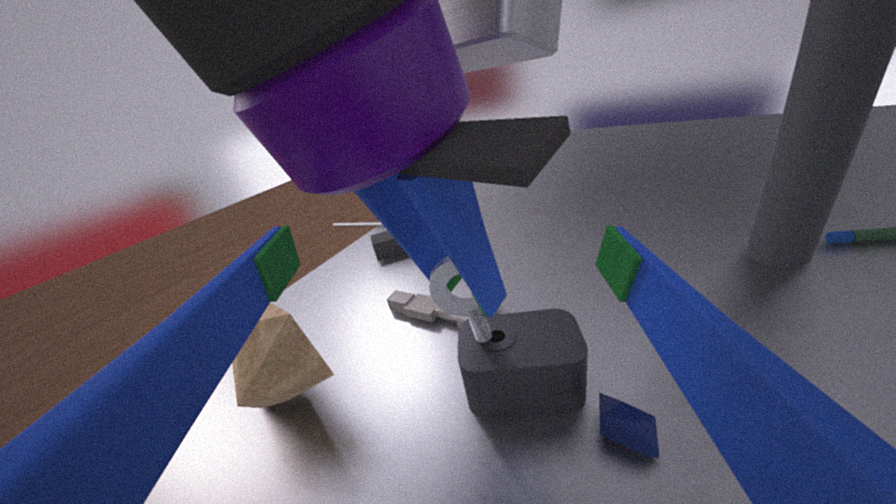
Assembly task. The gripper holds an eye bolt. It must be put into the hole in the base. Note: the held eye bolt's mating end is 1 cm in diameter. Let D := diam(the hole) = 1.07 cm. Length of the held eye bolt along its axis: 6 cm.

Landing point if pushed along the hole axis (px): [484, 337]
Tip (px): [483, 336]
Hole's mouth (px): [496, 336]
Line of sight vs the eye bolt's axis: 45°
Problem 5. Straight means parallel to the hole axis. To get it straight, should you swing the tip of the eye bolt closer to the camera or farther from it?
closer
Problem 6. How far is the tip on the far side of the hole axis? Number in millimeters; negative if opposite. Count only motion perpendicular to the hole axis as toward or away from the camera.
0.1
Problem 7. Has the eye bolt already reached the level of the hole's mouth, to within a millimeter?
Yes
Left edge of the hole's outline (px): [487, 337]
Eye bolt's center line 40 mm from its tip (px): [465, 286]
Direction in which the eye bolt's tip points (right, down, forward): [0.30, 0.81, 0.50]
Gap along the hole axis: 1.0 mm
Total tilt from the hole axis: 7°
